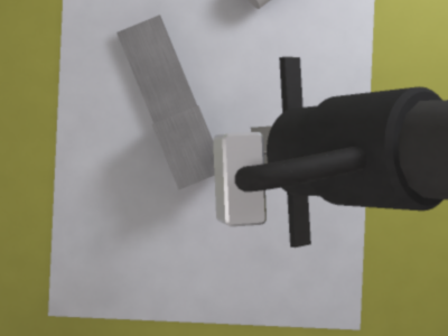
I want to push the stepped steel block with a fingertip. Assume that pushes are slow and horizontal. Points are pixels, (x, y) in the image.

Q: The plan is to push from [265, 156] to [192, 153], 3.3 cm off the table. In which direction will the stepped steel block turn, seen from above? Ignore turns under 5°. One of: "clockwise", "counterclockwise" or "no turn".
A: clockwise
